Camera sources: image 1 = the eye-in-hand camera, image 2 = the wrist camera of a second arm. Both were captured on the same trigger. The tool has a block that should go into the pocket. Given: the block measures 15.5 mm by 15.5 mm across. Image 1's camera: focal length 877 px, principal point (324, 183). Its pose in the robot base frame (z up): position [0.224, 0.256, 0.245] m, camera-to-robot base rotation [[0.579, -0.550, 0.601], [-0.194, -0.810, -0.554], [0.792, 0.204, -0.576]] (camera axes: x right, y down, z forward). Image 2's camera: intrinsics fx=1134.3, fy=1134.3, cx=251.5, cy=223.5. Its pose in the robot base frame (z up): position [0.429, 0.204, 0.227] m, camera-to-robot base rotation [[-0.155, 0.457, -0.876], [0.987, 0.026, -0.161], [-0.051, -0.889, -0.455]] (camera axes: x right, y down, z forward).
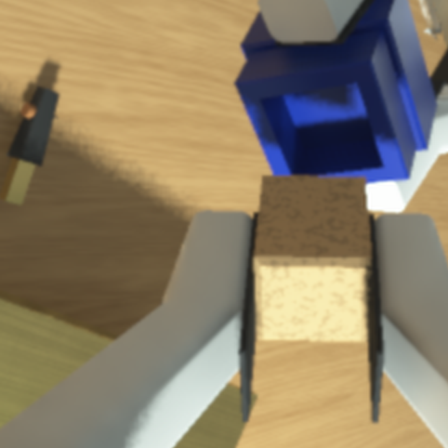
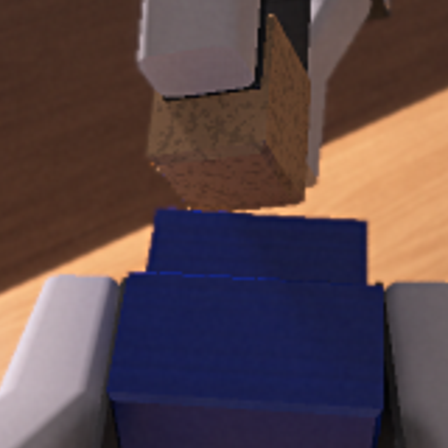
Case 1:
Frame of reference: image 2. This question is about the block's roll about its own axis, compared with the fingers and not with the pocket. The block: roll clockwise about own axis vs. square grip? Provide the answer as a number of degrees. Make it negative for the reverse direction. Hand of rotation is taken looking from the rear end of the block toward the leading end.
0
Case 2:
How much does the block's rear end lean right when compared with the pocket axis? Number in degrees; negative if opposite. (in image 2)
-1
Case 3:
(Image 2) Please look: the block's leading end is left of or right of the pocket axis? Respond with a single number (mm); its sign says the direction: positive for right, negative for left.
-5.3
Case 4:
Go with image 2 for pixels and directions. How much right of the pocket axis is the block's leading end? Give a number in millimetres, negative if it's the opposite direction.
-5.3
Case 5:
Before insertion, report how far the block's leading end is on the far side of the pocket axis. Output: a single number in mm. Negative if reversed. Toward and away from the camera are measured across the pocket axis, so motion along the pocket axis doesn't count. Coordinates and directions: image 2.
0.6
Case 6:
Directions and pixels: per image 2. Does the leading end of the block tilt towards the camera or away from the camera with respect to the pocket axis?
away
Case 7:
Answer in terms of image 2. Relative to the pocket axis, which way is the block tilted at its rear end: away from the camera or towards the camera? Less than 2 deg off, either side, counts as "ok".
towards
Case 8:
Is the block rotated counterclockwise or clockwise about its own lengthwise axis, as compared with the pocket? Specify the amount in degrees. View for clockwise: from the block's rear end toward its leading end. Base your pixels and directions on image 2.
clockwise, 19 deg
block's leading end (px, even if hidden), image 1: (313, 213)
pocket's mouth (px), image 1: (322, 133)
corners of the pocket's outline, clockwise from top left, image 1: (259, 98), (356, 83), (384, 167), (292, 178)
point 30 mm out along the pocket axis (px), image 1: (276, 260)
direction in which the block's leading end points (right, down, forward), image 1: [0.00, -0.59, 0.81]
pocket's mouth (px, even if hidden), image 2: (261, 275)
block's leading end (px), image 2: (227, 186)
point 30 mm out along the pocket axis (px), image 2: (277, 97)
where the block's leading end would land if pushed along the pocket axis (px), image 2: (216, 273)
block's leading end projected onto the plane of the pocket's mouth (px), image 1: (331, 159)
